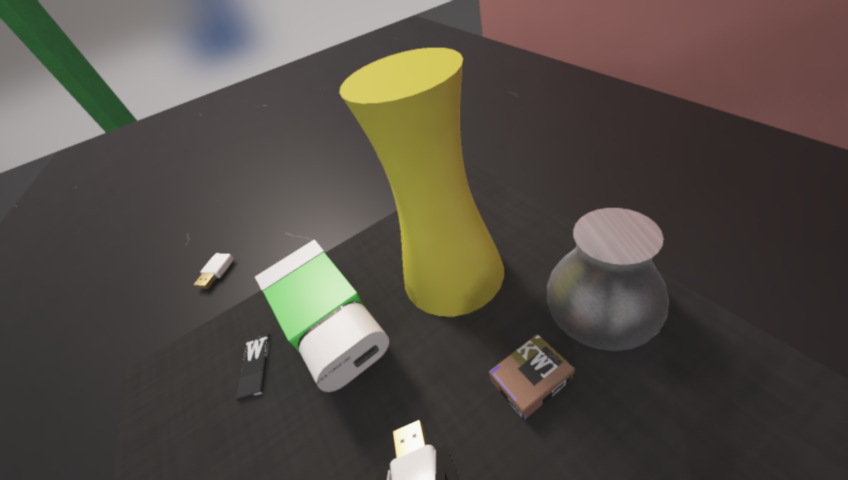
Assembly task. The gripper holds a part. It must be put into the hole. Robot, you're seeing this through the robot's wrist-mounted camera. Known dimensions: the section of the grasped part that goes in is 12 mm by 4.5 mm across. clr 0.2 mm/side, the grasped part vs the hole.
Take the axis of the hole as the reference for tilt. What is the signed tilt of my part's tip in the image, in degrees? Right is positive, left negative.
21°
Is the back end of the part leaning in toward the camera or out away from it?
toward
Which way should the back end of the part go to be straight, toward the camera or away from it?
Away from the camera, by 14°.
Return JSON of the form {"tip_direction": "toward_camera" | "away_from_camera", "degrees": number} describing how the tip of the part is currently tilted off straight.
{"tip_direction": "away_from_camera", "degrees": 14}
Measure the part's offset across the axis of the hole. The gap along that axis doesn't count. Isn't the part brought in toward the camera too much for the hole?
Yes
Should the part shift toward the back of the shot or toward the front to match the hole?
Toward the back
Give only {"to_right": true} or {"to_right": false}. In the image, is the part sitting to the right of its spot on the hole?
{"to_right": false}
